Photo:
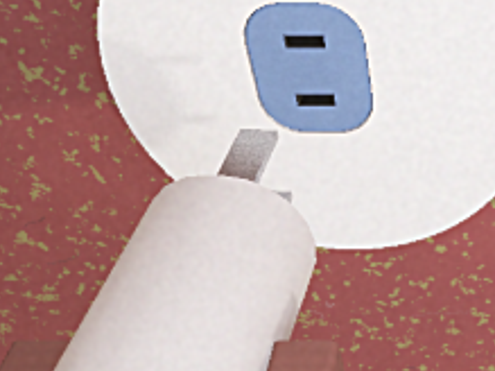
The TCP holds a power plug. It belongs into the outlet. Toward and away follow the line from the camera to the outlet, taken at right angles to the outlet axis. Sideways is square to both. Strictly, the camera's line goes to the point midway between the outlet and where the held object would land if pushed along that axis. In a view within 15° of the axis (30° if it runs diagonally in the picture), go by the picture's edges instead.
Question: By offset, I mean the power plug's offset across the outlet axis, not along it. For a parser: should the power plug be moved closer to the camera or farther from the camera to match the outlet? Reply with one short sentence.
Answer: It should be moved closer to the camera.
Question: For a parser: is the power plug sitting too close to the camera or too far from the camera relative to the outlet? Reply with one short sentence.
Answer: It is too far from the camera.
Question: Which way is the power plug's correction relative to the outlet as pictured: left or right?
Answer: Right
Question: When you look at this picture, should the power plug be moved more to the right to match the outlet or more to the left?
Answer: right
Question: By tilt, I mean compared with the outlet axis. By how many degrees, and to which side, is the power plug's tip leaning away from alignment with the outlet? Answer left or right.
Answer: 3 degrees, right
